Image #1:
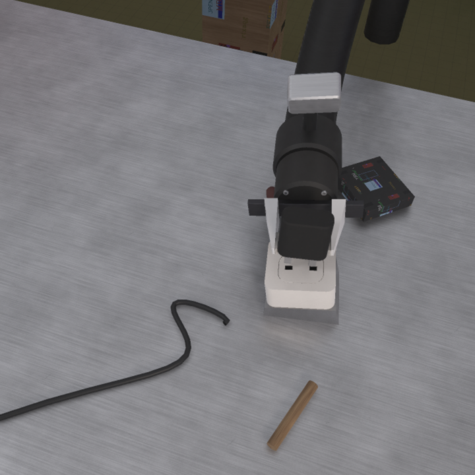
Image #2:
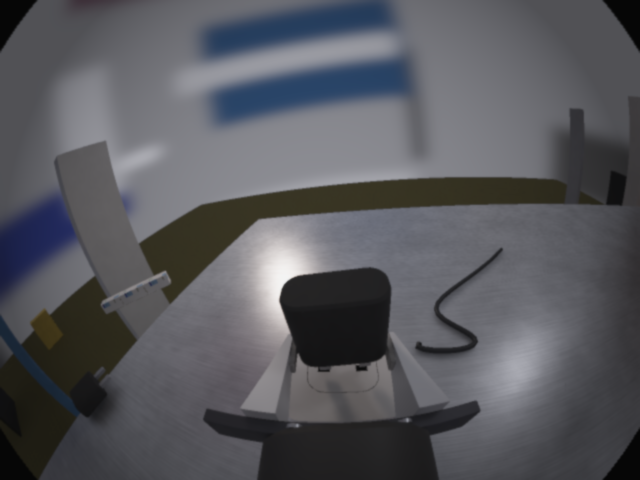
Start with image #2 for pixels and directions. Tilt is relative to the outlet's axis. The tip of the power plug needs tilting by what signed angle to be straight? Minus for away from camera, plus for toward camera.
+4°
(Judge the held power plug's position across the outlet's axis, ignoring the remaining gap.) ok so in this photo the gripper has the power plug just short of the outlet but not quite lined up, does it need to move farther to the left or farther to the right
farther to the left
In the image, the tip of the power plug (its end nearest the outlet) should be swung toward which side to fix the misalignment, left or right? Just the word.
left
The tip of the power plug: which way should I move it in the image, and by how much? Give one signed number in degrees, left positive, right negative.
7°
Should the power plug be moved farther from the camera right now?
Yes
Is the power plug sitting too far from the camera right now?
No
